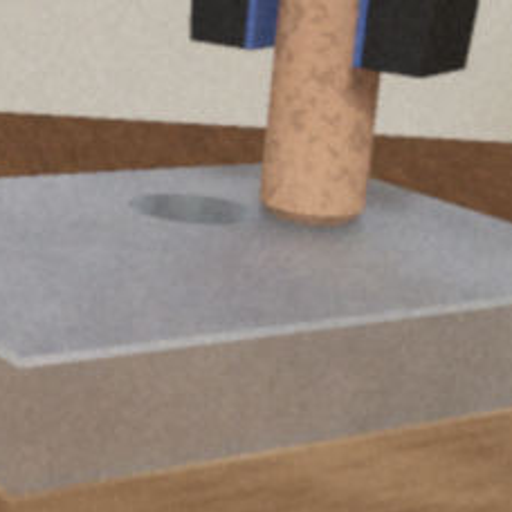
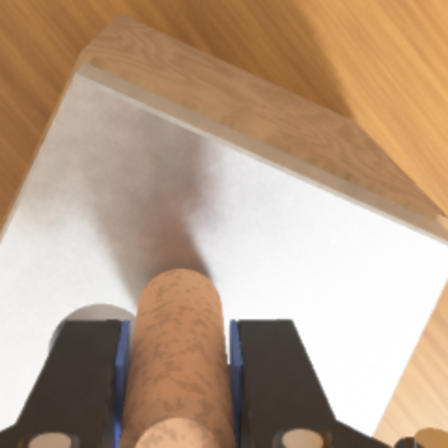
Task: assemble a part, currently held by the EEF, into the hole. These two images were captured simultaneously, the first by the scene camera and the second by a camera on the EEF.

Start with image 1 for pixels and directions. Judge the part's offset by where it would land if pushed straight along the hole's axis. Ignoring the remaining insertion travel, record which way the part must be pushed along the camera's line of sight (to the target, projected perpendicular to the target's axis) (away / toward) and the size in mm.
Toward, 1.7 mm
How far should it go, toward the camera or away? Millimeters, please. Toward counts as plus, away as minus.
+1.7 mm
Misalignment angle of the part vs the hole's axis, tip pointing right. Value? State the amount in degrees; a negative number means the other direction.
0
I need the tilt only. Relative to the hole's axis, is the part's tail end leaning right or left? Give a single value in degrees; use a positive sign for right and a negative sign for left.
0
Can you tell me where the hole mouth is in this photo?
(194, 208)
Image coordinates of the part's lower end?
(310, 216)
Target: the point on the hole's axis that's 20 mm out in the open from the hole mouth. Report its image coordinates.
(206, 70)
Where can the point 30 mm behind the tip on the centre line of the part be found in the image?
(334, 7)
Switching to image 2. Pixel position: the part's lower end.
(180, 306)
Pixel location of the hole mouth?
(100, 354)
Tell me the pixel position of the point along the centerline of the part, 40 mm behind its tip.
(177, 426)
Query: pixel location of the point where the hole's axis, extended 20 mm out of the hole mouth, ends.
(87, 413)
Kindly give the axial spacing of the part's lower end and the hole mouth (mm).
0.1 mm
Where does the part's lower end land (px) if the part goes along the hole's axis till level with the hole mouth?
(180, 305)
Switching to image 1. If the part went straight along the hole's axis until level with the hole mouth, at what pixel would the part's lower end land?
(310, 217)
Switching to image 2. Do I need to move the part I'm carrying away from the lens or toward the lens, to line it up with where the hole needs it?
I need to move it away from the lens.
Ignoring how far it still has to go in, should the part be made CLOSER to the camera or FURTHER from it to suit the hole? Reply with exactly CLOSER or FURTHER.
FURTHER
